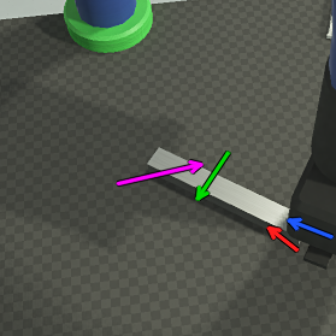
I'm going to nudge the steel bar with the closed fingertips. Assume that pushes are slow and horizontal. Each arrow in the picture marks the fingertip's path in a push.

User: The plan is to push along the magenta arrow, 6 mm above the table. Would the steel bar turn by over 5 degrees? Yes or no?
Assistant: Yes

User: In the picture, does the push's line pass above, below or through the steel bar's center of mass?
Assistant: Above it

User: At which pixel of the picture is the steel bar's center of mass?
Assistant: (226, 194)

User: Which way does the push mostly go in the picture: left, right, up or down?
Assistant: right

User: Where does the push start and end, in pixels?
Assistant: From (118, 183) to (200, 164)
